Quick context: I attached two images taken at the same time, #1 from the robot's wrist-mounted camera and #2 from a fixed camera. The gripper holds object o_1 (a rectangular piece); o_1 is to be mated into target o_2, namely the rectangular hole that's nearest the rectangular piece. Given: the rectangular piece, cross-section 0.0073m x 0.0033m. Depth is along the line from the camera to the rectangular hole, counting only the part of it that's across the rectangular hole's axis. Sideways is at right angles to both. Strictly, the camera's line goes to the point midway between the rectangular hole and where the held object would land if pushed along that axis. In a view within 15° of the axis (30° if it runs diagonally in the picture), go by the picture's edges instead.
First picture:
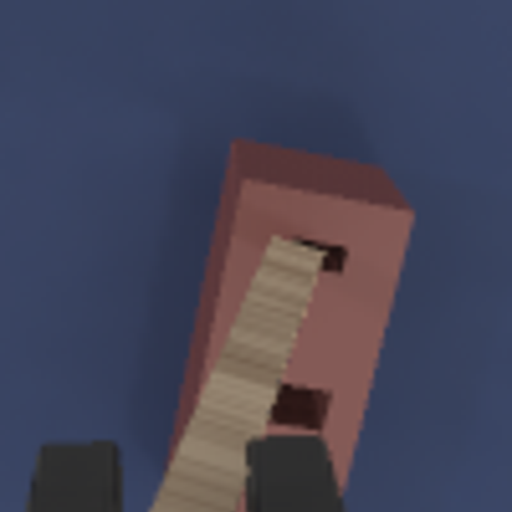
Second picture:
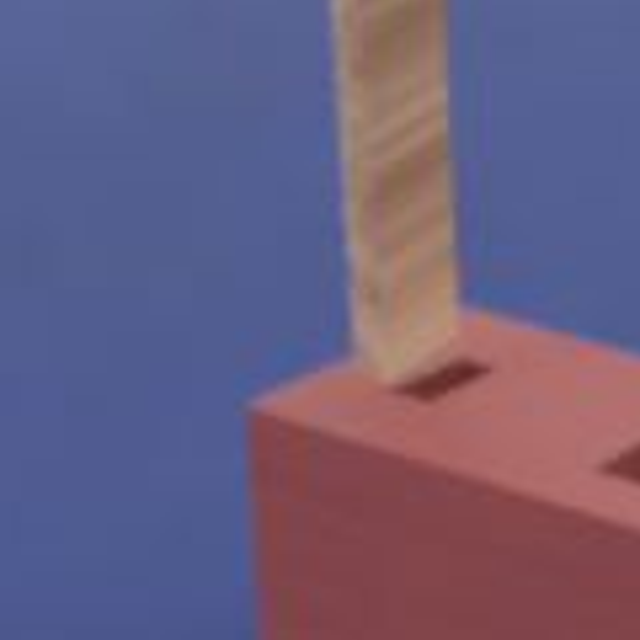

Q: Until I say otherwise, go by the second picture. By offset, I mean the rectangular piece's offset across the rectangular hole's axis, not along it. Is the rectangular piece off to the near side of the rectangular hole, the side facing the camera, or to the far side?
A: near
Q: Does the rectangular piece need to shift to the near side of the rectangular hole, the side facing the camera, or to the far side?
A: far
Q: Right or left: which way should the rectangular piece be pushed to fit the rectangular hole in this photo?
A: It should be pushed to the right.
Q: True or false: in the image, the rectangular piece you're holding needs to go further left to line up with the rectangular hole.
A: False
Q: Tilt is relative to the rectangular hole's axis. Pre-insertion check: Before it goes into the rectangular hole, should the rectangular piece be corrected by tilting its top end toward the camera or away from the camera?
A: Its top end should be tilted 15.7° away from the camera.
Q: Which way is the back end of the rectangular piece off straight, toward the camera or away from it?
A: Toward the camera, by 15.7°.
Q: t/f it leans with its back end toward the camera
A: true
